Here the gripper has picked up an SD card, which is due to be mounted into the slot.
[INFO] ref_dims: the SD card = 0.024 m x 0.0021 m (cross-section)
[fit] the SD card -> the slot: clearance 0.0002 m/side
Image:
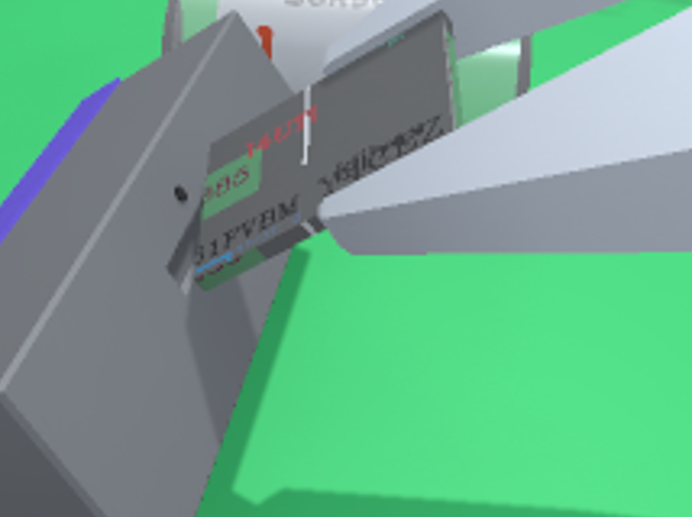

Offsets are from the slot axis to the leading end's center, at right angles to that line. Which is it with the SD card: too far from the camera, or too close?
Too close to the camera, 2.6 mm.

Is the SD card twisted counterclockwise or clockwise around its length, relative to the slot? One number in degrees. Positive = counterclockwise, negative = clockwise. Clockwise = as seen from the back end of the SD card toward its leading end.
+15

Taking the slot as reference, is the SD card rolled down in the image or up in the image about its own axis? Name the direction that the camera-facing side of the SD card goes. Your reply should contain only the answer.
down

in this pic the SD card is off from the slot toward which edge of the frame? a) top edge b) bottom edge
a

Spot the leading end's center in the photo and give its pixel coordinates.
x=207, y=214

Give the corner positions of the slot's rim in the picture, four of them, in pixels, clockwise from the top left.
x=219, y=172, x=231, y=188, x=184, y=287, x=170, y=270

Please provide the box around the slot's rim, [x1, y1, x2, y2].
[170, 172, 231, 287]

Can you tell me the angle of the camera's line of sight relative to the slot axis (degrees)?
64

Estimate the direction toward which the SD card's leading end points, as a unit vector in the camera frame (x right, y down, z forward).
[-0.78, 0.42, 0.47]

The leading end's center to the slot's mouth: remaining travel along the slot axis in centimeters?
0.25 cm

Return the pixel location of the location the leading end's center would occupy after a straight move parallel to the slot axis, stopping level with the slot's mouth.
x=190, y=224
